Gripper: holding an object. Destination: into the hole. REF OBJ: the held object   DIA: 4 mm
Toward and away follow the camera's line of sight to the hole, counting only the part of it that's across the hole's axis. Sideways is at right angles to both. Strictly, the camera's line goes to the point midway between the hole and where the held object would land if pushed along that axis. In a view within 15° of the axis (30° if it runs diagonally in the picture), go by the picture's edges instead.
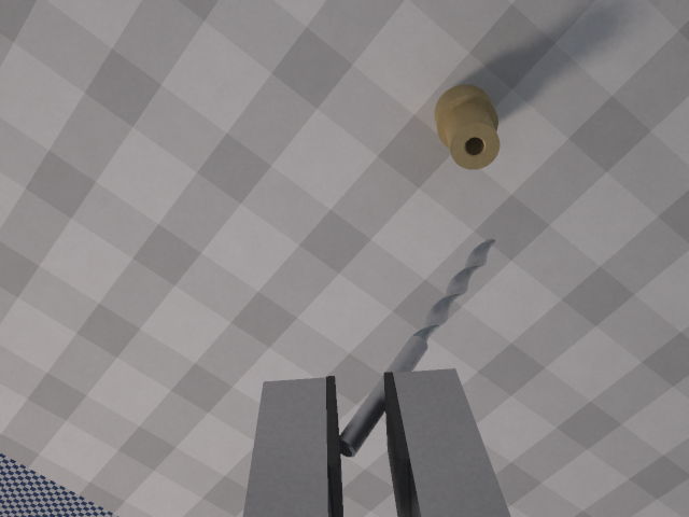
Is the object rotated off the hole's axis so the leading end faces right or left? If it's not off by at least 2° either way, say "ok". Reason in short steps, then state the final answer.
Leading end at (488, 243)
50 mm back along its center line: (378, 400)
If it were straight, that would be at (531, 390)
The difference has a component of 153.0 px left
At about 5.94 px/mm, that's 153.0 / 5.94 = 25.8 mm
Its rear end leans asin(25.8 / 50) = 31° that way, so its leading end points right
Answer: Right
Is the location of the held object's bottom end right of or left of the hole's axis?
Left
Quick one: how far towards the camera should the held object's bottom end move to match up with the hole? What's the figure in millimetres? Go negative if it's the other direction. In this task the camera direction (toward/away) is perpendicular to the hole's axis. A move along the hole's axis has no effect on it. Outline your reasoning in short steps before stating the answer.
Leading end at (488, 243), hole at (474, 146)
Gap along the axis ≈ 26.8 mm
Pushed straight in, it lands at (474, 193)
Its miss has a component of 44.6 px away from the camera
Scale that way ≈ 3.69 px/mm
Offset = 44.6 / 3.69 = 12.1 mm
Answer: 12.1
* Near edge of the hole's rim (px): (472, 138)
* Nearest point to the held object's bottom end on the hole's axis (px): (489, 190)
